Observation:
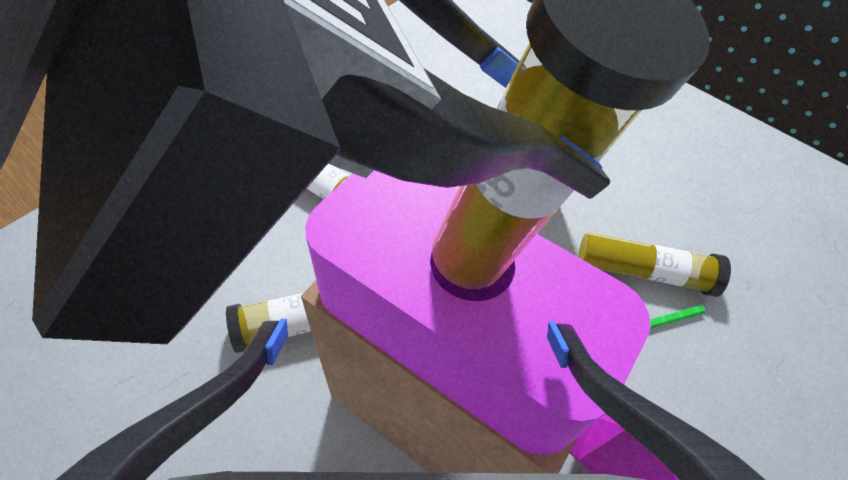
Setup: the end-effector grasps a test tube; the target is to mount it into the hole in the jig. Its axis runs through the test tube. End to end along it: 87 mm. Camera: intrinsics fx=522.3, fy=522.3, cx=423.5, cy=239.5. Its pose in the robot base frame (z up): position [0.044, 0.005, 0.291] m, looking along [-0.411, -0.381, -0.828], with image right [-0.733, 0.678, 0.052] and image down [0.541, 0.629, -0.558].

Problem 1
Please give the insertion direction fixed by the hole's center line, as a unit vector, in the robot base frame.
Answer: [0.00, 0.00, -1.00]
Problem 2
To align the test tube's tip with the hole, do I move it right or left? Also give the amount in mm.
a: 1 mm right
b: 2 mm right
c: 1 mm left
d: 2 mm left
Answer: b
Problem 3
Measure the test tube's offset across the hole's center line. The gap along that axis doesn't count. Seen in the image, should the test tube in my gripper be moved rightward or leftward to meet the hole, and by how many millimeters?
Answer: Rightward, 2 mm
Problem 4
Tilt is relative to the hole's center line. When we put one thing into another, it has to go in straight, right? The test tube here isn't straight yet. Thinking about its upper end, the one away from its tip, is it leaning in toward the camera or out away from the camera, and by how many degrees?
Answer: In toward the camera, 5 degrees.
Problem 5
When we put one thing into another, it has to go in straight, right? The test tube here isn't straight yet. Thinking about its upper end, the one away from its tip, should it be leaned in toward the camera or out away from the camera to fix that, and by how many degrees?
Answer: Out away from the camera, 5 degrees.
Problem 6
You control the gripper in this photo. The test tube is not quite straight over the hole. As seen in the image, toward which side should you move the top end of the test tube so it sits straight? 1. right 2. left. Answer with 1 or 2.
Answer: 2
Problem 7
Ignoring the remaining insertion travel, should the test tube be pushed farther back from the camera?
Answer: No.
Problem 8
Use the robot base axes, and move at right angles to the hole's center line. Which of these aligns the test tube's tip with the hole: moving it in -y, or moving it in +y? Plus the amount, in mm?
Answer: +y, 2 mm
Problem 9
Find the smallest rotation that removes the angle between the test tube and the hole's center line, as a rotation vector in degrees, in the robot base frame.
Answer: [11, 2, 0]
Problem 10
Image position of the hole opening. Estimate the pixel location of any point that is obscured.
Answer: (472, 263)
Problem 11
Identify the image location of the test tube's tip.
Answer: (468, 254)
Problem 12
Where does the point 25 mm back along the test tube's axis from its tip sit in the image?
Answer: (495, 213)
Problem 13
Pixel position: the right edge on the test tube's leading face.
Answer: (500, 265)
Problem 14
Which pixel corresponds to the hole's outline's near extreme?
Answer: (464, 299)
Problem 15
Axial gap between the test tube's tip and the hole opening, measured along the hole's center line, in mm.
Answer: 3 mm
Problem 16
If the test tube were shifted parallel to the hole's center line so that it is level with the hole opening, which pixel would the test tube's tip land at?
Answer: (467, 259)
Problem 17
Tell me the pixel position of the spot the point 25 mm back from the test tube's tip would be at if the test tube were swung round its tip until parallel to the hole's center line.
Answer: (480, 202)
